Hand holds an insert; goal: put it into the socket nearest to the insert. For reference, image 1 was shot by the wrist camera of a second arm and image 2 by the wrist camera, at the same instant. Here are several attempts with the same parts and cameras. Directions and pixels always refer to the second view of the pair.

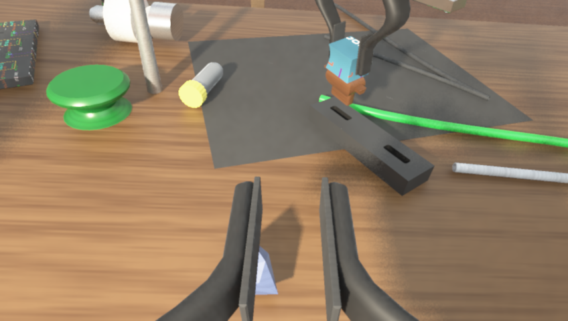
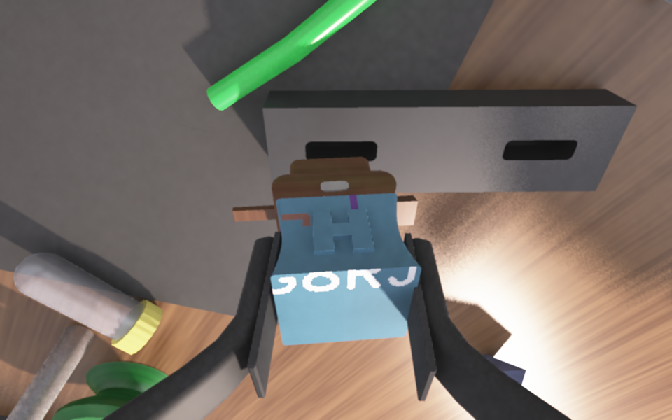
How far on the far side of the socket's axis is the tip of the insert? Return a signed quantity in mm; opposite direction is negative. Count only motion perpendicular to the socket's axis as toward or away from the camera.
-1

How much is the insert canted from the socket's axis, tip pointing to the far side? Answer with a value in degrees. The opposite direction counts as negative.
-5

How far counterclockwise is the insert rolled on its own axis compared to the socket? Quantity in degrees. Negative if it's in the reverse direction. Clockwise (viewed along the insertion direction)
0

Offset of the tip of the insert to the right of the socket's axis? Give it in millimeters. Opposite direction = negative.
-3

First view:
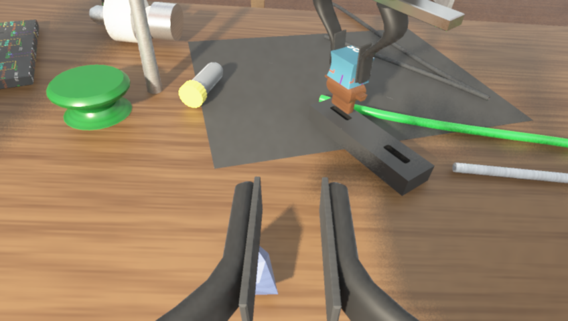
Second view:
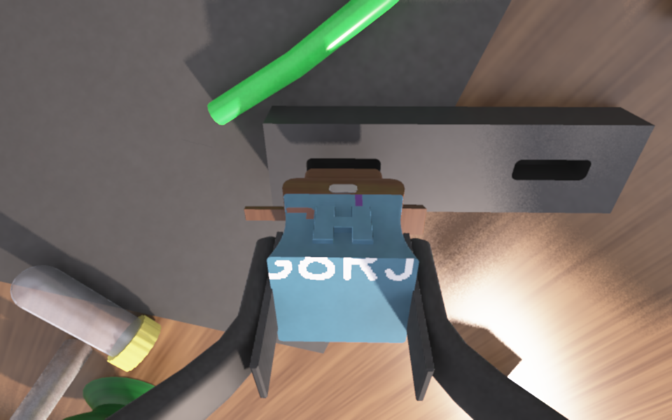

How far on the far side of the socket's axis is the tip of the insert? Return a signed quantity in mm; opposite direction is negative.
0

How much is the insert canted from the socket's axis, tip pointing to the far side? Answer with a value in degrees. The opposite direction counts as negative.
0

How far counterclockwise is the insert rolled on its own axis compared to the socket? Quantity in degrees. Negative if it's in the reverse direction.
0

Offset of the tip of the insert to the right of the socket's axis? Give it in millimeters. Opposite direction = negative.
0

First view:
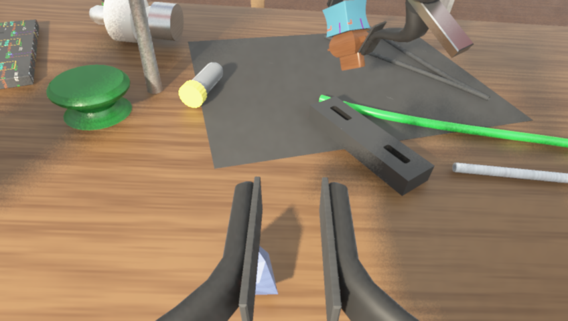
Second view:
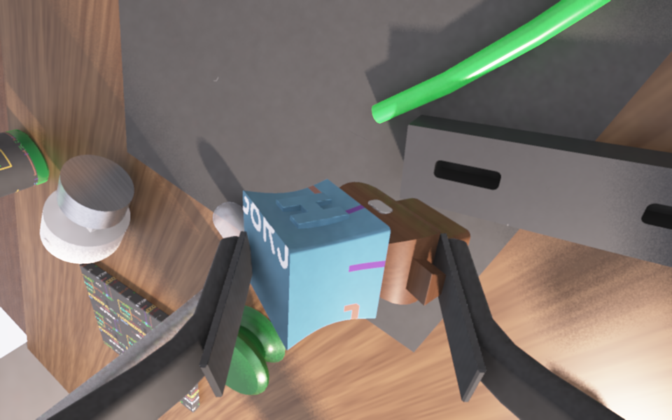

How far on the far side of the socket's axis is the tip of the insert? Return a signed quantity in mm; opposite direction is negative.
-3

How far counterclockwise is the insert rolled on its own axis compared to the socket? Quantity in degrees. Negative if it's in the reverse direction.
0

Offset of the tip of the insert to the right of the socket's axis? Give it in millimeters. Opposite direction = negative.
0
